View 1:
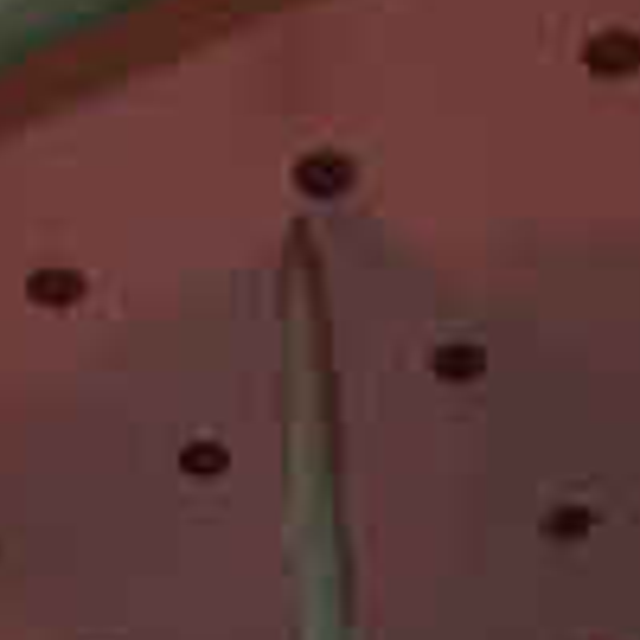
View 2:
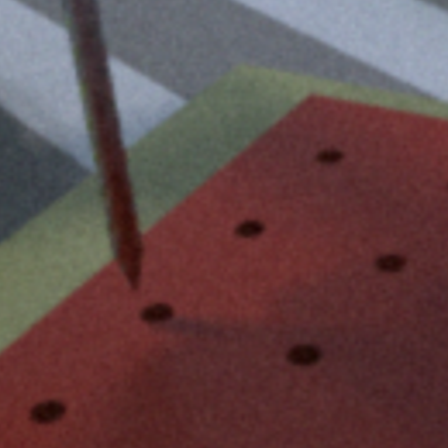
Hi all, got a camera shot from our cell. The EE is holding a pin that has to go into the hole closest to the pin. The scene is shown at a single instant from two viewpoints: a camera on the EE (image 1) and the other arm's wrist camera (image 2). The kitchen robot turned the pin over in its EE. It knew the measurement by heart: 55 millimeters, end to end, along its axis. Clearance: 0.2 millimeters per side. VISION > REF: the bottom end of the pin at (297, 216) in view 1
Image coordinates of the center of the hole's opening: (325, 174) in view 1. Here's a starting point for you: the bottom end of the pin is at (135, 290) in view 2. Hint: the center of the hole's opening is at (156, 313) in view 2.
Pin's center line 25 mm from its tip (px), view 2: (88, 45)
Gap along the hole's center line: 3 mm
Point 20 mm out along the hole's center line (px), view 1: (348, 458)
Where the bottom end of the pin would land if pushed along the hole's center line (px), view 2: (141, 318)
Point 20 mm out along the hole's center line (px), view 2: (122, 127)
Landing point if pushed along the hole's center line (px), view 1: (294, 174)
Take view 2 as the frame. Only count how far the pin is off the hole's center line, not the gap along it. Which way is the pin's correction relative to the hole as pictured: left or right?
Right
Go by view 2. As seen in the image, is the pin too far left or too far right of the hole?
Too far left
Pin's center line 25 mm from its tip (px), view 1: (321, 596)
